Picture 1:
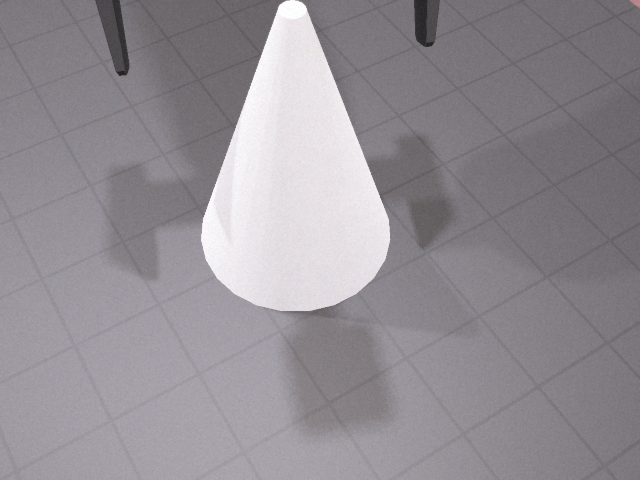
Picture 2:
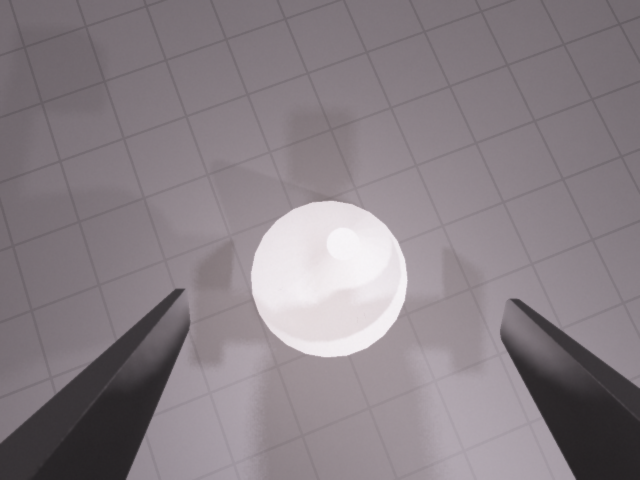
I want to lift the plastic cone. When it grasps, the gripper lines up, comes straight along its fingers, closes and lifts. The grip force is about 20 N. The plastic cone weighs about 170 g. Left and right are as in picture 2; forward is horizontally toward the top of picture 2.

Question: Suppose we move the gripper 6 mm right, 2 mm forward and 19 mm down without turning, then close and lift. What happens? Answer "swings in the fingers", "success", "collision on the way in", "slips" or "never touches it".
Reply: slips
